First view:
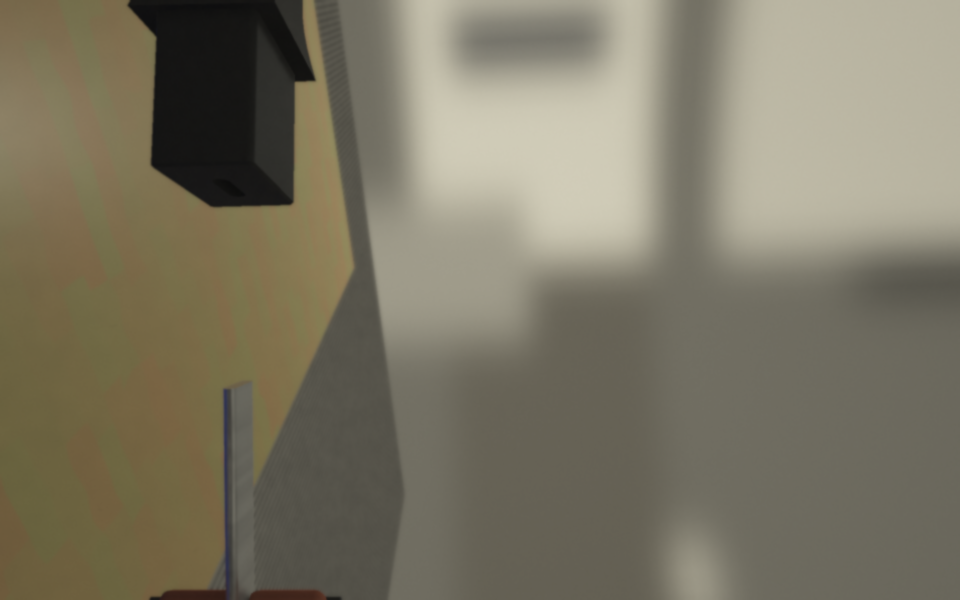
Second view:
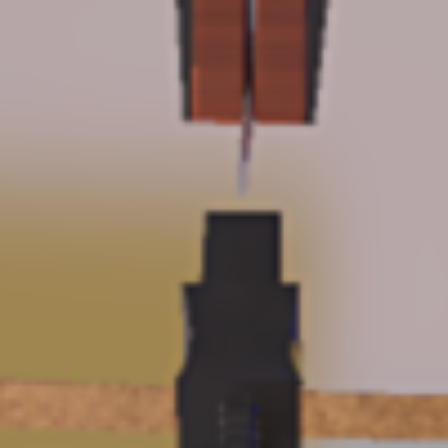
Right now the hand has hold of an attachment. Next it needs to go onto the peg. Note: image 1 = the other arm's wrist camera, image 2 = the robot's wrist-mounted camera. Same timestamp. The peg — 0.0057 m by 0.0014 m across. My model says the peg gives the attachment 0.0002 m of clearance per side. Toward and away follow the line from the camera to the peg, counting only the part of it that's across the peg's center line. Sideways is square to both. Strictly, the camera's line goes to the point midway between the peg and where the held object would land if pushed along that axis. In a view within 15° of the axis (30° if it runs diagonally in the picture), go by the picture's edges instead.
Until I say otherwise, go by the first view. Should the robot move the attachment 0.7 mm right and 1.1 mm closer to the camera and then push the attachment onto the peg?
Not yet. Swing the attachment's rear end 9 degrees closer to the camera, pivoting on its leading end. Then make that move, and slide it straight on.

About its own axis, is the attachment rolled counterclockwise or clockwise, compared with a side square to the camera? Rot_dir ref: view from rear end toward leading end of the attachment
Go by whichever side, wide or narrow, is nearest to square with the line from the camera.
clockwise
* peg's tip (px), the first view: (238, 384)
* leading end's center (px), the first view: (229, 188)
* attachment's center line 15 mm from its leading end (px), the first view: (232, 57)
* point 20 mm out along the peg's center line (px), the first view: (236, 197)
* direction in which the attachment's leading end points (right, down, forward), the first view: [0.03, 0.99, -0.13]
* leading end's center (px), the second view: (243, 252)
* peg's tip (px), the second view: (242, 178)
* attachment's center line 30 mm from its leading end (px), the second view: (240, 409)
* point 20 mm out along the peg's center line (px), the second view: (235, 243)
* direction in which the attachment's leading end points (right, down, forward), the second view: [0.00, -0.64, 0.77]
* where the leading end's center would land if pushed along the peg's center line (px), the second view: (249, 183)
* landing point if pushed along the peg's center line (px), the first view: (231, 383)

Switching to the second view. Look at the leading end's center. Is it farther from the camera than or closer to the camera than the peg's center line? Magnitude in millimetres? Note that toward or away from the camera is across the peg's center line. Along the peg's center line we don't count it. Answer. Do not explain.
farther, 0.6 mm

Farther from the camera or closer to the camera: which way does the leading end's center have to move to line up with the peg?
closer
